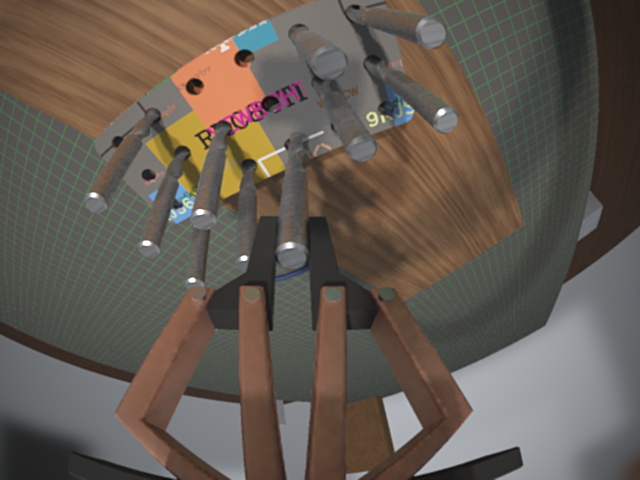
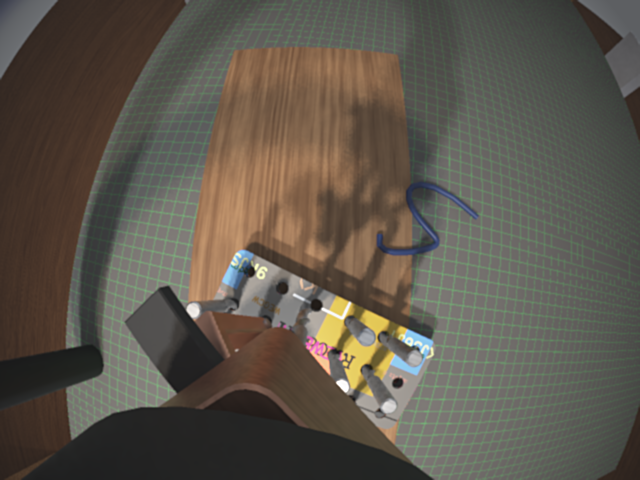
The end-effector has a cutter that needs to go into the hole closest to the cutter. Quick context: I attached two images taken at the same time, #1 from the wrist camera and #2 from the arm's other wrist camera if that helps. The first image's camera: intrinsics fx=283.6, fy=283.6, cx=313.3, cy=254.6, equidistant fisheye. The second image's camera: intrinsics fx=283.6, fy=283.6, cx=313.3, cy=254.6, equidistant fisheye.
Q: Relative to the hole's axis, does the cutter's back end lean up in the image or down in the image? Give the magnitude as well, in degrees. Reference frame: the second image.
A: down, 11°

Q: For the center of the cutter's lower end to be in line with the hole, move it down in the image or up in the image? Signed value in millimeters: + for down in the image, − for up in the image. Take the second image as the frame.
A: -3

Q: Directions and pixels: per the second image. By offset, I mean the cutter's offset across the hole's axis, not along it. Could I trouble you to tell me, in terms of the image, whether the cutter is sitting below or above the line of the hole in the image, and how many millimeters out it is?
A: Below, 3 mm

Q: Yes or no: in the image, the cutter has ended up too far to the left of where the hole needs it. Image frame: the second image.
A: Yes

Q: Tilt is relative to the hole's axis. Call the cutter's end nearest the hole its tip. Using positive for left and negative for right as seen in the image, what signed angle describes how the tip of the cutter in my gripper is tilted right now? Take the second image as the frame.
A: -2°

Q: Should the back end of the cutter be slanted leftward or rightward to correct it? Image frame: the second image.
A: It should be slanted rightward.

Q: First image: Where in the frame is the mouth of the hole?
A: (292, 145)

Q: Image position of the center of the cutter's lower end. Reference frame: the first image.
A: (298, 135)

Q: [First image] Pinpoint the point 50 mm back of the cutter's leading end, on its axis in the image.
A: (296, 165)

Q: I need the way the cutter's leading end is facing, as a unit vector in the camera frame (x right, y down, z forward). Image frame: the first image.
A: [-0.03, -0.68, 0.74]

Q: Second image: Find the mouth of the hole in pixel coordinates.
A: (316, 305)

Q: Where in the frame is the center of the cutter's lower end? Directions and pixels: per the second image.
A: (306, 308)

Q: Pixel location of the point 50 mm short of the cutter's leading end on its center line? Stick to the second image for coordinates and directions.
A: (301, 325)

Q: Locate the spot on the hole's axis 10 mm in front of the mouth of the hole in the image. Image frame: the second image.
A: (316, 305)

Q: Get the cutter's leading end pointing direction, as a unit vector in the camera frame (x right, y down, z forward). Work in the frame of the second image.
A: [0.04, -0.06, 1.00]

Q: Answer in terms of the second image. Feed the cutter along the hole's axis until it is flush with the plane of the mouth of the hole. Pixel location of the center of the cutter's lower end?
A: (306, 308)

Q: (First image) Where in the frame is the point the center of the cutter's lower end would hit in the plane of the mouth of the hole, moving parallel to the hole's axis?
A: (298, 134)

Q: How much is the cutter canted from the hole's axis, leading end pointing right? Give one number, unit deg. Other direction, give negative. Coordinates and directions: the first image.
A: 6

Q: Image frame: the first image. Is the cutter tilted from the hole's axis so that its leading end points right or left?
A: right
